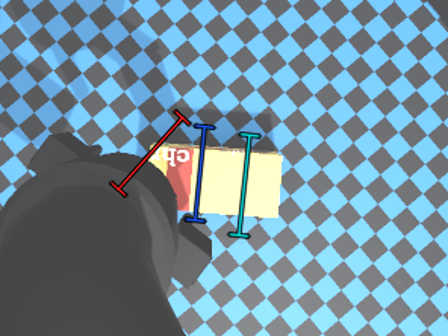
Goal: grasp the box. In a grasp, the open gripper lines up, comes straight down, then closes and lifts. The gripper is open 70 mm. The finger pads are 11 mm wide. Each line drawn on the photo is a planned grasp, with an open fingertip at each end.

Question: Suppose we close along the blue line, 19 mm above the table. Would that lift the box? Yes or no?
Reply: Yes
